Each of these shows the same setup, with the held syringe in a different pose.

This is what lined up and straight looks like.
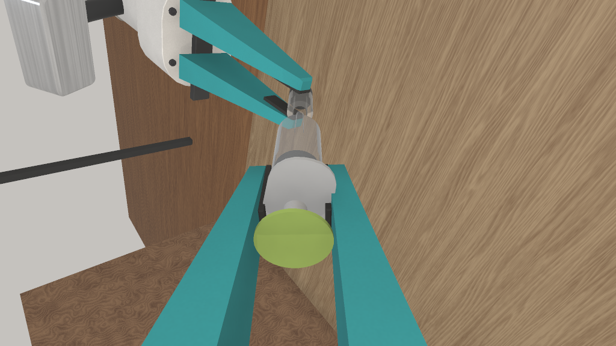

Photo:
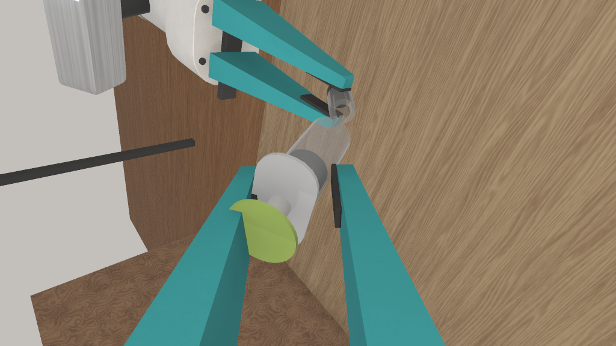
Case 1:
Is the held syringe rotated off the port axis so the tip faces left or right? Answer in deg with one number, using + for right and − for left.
20
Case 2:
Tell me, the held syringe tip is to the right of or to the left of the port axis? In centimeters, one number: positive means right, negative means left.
-0.07

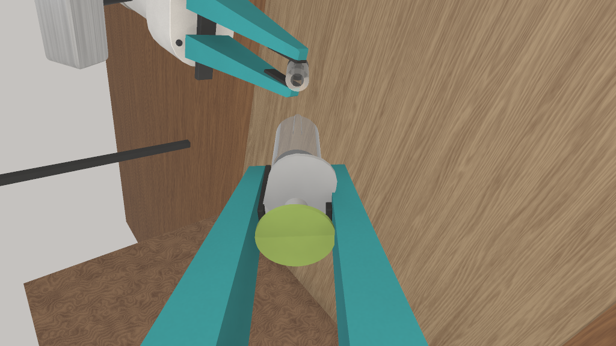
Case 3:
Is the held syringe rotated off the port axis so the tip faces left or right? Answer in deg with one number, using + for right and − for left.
-1
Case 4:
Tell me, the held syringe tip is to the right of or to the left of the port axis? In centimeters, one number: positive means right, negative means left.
0.13

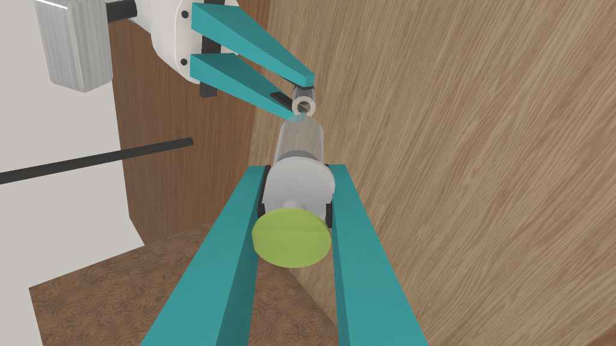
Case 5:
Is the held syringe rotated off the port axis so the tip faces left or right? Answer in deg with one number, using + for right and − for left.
2
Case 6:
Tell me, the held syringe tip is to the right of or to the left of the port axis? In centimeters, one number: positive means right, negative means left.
0.00
